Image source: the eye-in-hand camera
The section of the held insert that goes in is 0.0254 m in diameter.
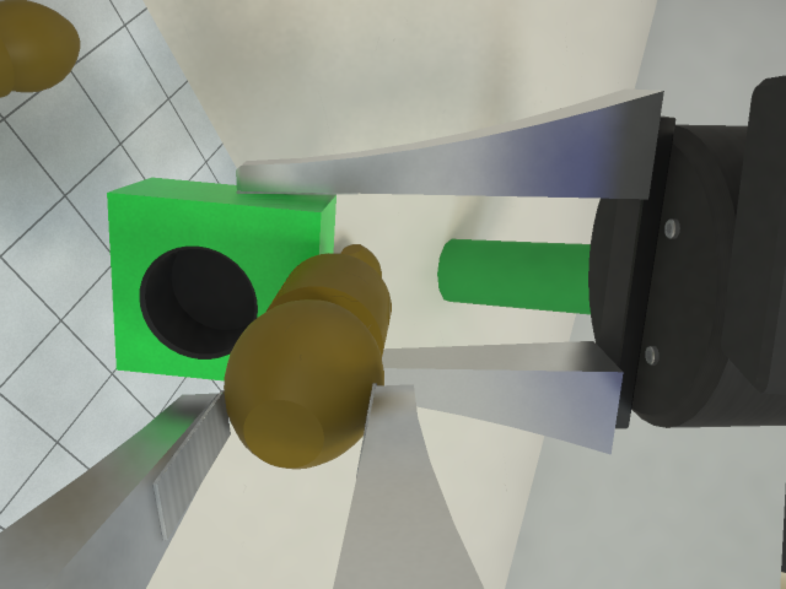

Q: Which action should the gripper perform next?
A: Tilt the held insert's tail end 5 deg up in the image, pivoting on its leading end. Shift the held insert 34.0 mm left and 2.2 mm down in the image. Then guide it straight in.

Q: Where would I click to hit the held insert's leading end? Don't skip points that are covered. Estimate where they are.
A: (337, 303)

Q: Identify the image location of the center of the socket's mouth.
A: (198, 304)

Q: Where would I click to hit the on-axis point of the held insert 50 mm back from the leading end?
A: (286, 428)

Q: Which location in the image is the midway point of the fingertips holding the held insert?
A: (300, 409)

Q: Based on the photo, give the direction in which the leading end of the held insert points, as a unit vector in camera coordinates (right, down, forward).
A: [0.08, -0.39, 0.92]

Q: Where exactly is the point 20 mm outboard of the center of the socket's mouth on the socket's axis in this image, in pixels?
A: (166, 334)

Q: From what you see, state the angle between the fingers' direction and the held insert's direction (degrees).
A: 8 deg

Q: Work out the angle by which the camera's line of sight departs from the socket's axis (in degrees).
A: 27 deg

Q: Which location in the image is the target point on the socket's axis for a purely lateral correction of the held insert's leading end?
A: (192, 309)

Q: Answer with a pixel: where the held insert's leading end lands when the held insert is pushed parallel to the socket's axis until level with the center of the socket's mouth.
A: (339, 298)

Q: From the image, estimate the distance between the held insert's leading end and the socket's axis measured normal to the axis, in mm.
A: 34.1 mm
